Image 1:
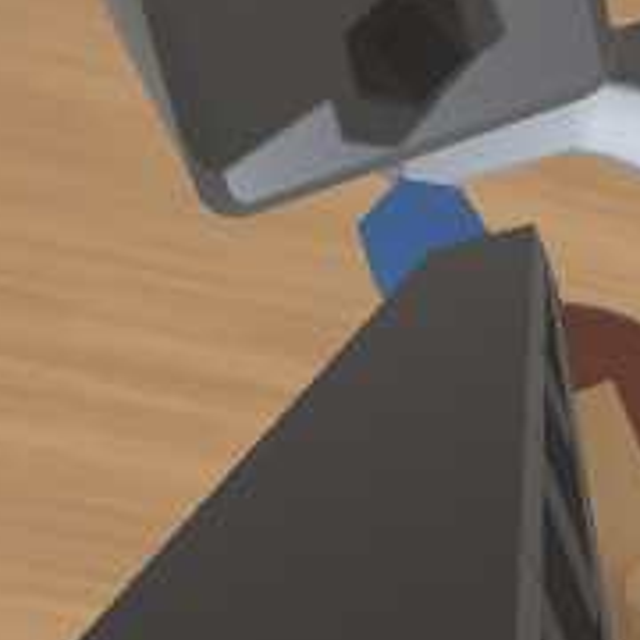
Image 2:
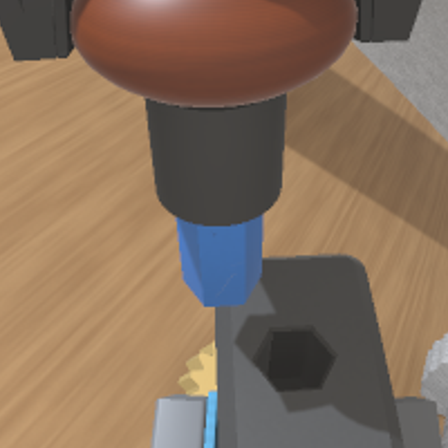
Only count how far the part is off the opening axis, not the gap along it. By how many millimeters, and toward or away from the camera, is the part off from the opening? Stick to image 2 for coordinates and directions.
4 mm away from the camera.
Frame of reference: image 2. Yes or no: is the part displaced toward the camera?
No
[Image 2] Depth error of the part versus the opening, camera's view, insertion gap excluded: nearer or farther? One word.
farther
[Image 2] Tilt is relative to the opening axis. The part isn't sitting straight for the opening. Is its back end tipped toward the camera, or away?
Away
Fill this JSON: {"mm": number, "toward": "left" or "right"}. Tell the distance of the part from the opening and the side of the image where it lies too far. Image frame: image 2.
{"mm": 10, "toward": "left"}
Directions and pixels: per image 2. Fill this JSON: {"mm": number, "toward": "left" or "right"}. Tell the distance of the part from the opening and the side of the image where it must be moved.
{"mm": 10, "toward": "right"}
